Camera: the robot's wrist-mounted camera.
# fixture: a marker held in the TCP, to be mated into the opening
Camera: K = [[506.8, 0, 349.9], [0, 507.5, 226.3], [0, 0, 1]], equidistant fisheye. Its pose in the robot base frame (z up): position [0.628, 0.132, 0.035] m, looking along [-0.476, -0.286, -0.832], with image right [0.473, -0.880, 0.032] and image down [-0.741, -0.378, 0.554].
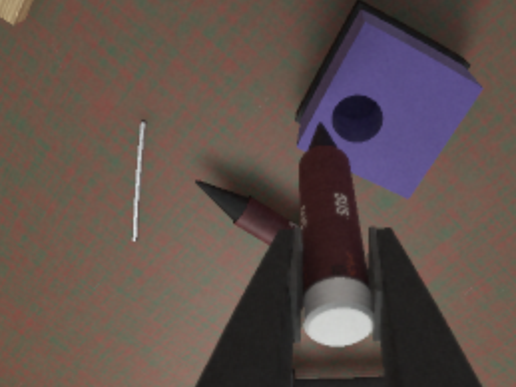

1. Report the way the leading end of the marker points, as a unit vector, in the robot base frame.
[0.09, 0.12, -0.99]
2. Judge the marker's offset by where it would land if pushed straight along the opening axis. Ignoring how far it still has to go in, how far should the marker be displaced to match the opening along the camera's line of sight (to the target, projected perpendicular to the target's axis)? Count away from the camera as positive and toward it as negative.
+2 mm
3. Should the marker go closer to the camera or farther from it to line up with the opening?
Farther
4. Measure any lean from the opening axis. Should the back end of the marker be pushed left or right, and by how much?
Left, 3°
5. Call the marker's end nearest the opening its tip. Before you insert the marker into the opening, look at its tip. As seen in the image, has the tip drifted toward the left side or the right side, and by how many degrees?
The left side, 3 degrees
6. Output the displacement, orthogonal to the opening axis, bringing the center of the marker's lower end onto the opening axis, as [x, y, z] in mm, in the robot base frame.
[5.3, -13.2, 0.0]
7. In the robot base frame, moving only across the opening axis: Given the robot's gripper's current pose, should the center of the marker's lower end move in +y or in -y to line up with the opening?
-y
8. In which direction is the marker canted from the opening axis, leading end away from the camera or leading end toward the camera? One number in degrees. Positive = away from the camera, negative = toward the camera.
-8
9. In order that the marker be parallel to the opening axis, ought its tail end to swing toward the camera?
Yes
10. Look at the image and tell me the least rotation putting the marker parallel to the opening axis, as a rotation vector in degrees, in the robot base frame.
[-7, 5, 0]
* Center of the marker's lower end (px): [320, 124]
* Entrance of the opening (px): [357, 119]
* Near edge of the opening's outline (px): [357, 94]
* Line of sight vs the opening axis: 22°
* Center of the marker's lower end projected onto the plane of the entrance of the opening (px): [320, 115]
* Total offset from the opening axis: 14 mm
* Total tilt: 9°
